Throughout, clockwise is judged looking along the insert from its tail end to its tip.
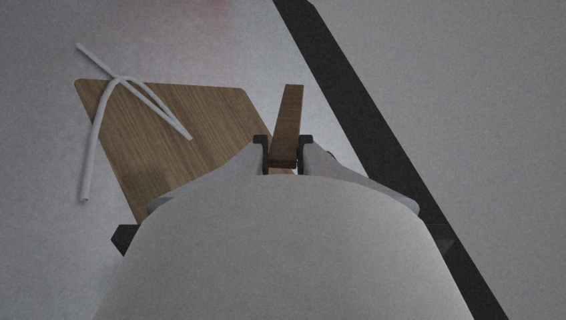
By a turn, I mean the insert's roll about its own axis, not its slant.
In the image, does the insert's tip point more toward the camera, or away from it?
Away
